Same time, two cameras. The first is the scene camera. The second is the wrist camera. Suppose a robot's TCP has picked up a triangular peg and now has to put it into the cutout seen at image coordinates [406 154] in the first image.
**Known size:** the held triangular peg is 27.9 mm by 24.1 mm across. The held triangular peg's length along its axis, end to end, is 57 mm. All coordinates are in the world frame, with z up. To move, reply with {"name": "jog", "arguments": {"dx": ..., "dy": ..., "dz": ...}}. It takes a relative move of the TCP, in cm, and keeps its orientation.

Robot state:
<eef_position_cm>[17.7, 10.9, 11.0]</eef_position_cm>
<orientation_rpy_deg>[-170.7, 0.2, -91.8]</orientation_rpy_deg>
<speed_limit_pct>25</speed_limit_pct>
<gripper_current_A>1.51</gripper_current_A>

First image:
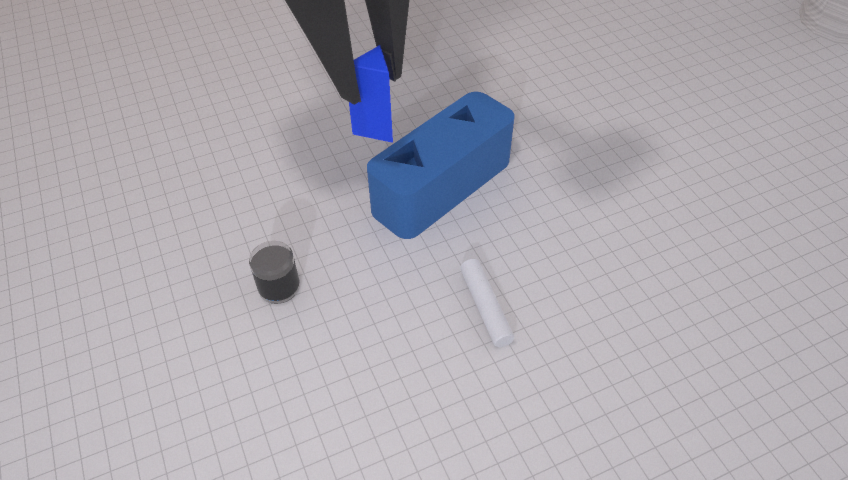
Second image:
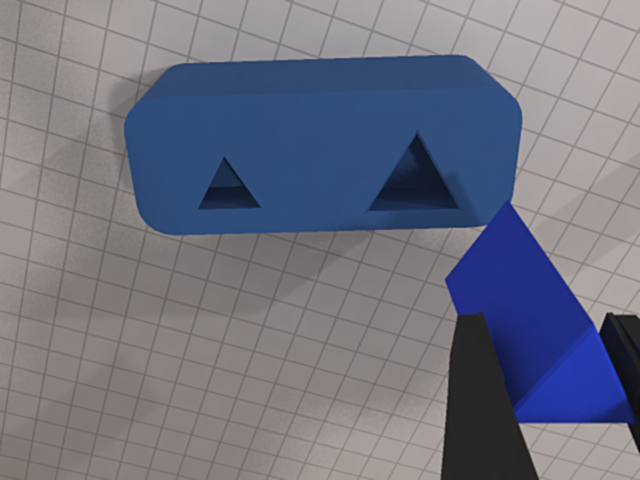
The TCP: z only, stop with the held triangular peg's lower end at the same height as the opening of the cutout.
{"name": "jog", "arguments": {"dx": 0.0, "dy": 0.0, "dz": -2.9}}
